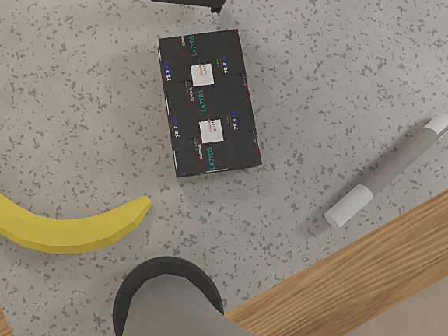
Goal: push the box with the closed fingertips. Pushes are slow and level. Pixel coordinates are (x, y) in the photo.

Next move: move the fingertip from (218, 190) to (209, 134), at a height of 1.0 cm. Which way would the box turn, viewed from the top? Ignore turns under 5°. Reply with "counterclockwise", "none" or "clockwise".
none

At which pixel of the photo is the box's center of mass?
(207, 103)

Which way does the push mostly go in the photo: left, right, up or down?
up
